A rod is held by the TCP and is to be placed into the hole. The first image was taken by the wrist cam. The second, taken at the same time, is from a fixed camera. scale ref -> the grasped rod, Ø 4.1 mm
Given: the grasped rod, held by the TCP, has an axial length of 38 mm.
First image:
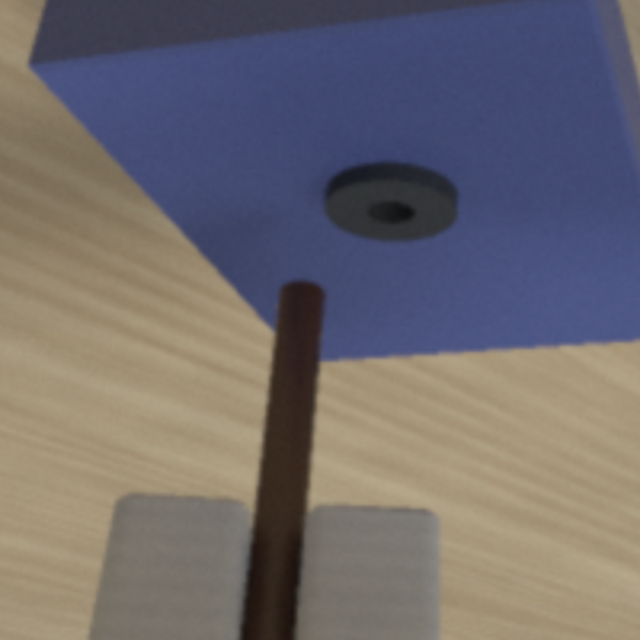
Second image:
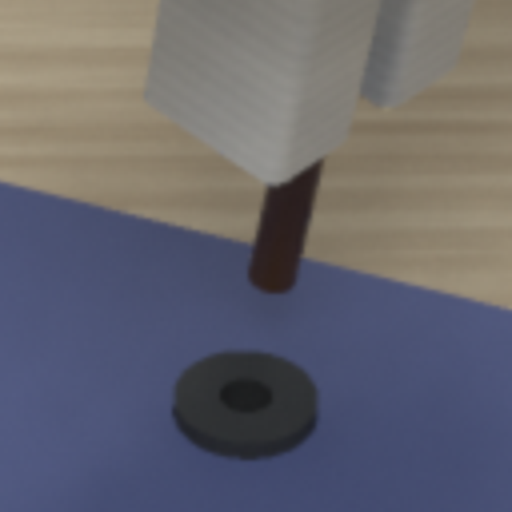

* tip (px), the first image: (302, 293)
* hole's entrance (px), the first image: (391, 212)
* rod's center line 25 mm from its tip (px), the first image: (271, 606)
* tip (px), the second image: (271, 277)
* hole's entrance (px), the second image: (246, 395)
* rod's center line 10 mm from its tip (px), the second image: (292, 186)
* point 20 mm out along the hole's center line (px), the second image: (255, 196)
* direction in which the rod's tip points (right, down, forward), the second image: [-0.16, 0.66, 0.73]
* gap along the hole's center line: 6.3 mm
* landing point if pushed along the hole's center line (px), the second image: (268, 336)
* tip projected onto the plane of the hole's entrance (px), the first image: (309, 225)
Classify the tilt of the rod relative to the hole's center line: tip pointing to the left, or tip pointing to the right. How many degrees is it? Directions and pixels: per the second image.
left, 7.0 degrees
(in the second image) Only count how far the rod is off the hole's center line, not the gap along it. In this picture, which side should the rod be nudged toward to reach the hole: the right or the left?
It should be nudged toward the left.
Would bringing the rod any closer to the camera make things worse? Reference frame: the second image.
No
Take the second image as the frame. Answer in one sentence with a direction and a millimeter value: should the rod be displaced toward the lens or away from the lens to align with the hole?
It should be displaced 8.0 mm toward the lens.
